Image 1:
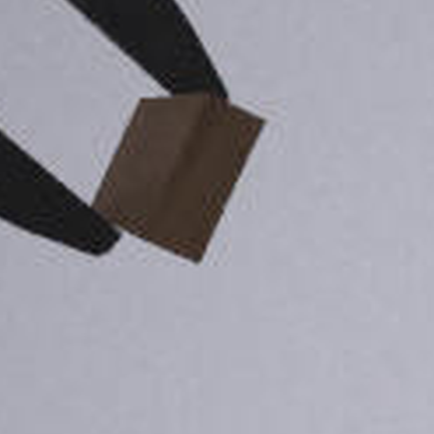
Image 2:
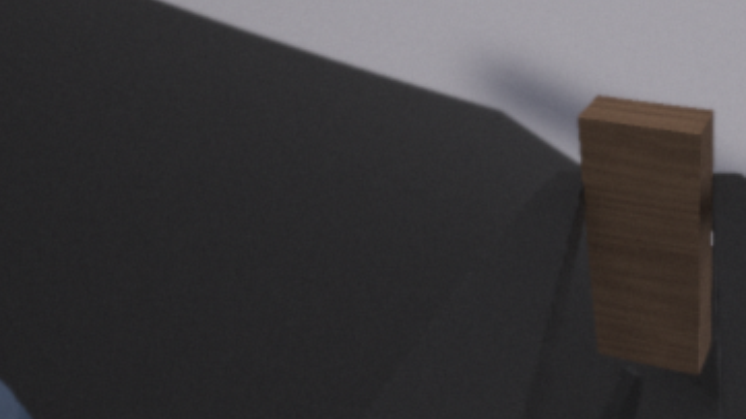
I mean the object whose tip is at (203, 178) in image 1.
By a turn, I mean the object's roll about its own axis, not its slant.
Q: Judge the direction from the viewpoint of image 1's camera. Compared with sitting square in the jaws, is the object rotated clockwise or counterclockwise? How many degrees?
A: 15.9° counterclockwise
